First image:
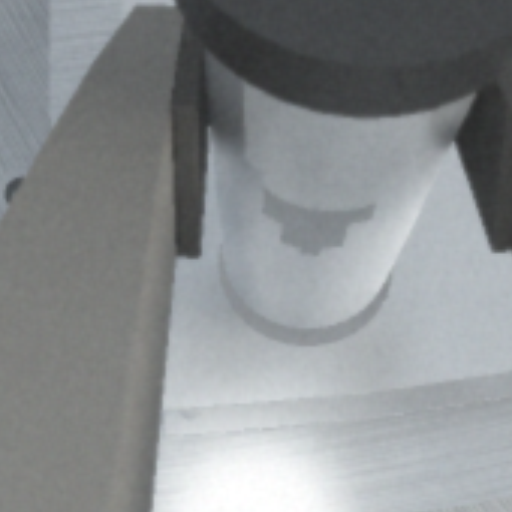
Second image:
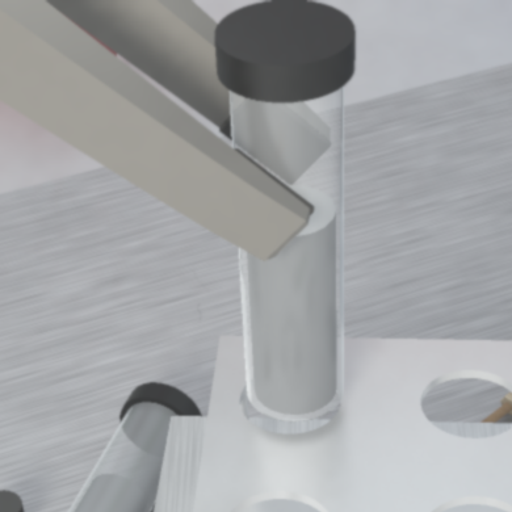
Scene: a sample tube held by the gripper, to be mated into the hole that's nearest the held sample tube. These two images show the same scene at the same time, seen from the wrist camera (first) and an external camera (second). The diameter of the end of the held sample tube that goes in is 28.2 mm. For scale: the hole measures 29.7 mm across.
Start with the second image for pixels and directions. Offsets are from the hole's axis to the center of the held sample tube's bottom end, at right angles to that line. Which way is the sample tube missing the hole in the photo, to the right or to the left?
It's missing it to the right.
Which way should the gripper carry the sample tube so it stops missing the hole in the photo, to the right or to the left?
It should carry it to the left.
